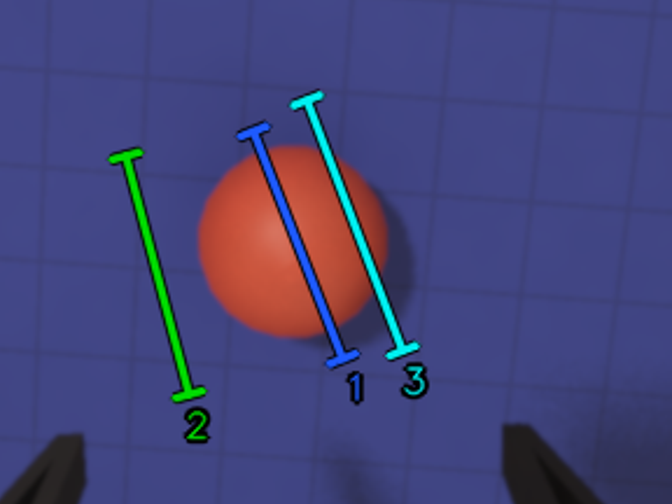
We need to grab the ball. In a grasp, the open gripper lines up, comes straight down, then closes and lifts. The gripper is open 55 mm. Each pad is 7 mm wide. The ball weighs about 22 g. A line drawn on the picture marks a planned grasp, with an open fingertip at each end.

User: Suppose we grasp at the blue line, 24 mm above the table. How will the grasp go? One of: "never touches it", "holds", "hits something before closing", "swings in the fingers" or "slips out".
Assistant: holds
